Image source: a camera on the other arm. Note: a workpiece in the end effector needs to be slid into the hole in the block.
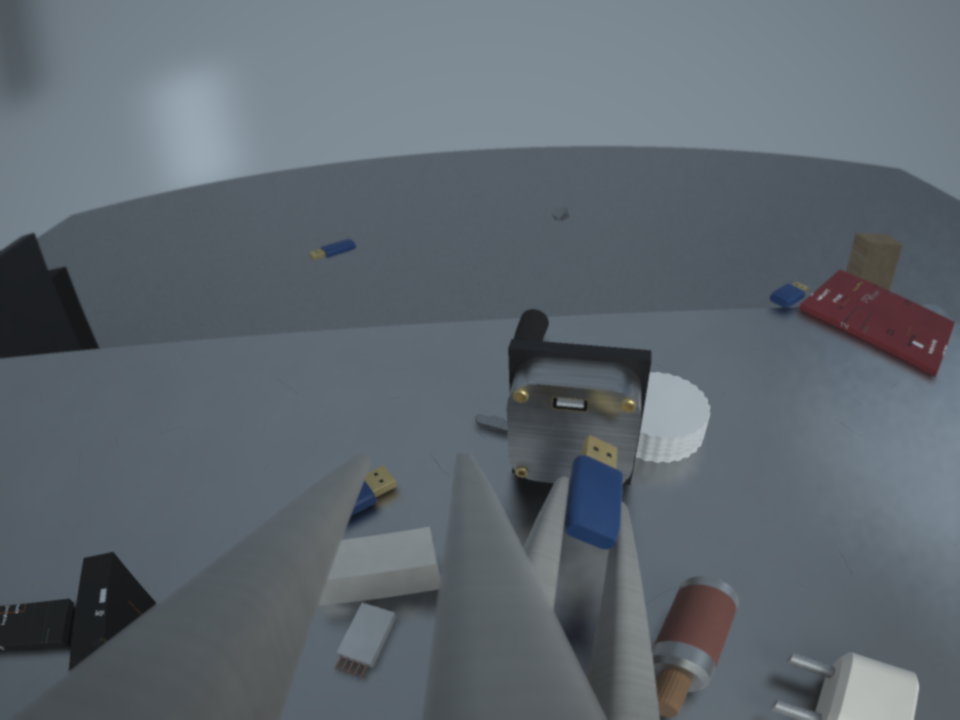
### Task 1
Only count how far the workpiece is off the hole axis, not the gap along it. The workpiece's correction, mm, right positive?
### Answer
-13 mm
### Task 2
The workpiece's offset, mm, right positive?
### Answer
13 mm
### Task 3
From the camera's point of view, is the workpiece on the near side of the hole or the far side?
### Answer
The far side.
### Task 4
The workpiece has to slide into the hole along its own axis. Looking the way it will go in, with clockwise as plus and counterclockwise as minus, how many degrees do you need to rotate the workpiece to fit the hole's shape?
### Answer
-26°
